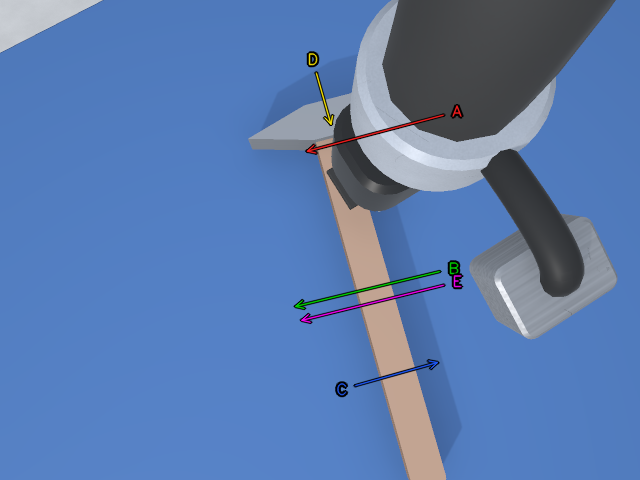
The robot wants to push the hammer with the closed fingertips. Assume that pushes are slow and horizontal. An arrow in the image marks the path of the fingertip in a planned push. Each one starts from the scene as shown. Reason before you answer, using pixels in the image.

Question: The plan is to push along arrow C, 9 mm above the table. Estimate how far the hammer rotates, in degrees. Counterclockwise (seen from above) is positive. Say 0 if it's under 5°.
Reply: Center of mass: (337, 147)
Path: (355, 385) to (437, 362)
Looking along the push, its line passes 160 mm right of the center of mass.
Pushing on the right turns it counterclockwise.
Answer: 16

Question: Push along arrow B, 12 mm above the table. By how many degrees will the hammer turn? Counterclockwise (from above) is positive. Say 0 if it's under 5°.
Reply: Center of mass: (337, 147)
Path: (439, 271) to (295, 306)
Looking along the push, its line passes 100 mm left of the center of mass.
Pushing on the left turns it clockwise.
Answer: -36

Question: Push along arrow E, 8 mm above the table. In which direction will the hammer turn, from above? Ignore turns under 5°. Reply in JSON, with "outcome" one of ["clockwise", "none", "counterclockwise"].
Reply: Center of mass: (337, 147)
Path: (443, 285) to (301, 320)
Looking along the push, its line passes 110 mm left of the center of mass.
Pushing on the left turns it clockwise.
Answer: {"outcome": "clockwise"}
